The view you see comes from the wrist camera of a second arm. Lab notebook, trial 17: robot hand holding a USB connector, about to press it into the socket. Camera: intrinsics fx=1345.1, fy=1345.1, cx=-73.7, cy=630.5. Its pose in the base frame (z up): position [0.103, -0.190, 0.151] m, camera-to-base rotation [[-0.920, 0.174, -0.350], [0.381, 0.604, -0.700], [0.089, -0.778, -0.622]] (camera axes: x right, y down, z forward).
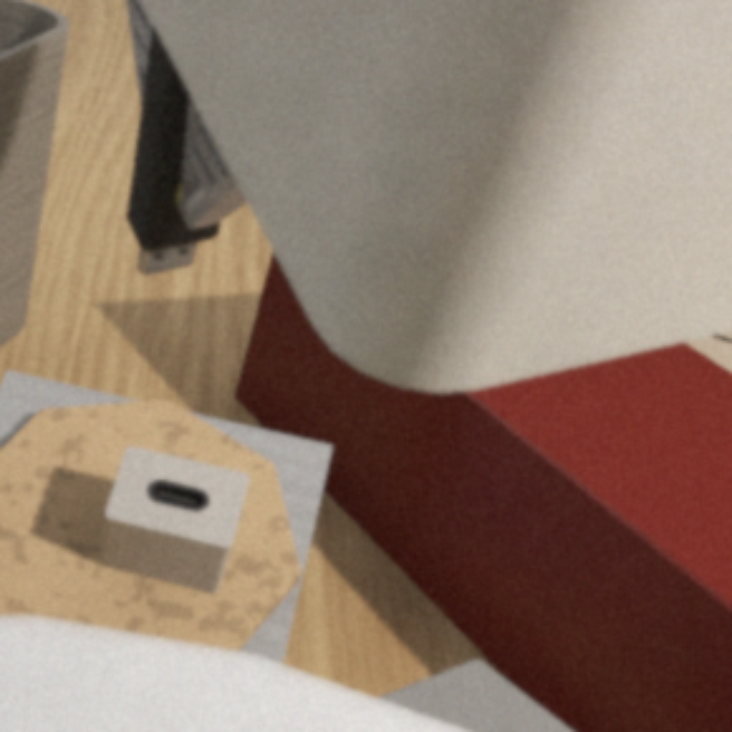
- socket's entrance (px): (178, 495)
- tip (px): (165, 265)
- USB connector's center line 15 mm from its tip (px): (180, 180)
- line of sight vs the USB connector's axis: 46 degrees
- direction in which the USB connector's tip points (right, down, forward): [0.02, 0.51, 0.86]
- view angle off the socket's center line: 37 degrees
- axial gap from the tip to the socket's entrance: 0.0514 m
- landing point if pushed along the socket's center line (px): (129, 483)
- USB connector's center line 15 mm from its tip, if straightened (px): (178, 181)

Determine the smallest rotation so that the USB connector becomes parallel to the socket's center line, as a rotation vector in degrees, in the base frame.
[0, 1, 0]

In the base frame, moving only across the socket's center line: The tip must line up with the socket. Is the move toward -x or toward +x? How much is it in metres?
-x, 0.0065 m

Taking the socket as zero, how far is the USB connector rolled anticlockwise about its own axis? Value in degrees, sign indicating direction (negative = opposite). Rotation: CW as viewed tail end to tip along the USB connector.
33

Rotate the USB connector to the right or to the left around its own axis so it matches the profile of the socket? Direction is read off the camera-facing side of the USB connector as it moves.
left

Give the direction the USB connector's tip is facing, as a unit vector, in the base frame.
[-0.23, -0.29, -0.93]

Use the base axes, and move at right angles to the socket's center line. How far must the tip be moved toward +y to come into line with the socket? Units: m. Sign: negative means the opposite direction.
0.0056
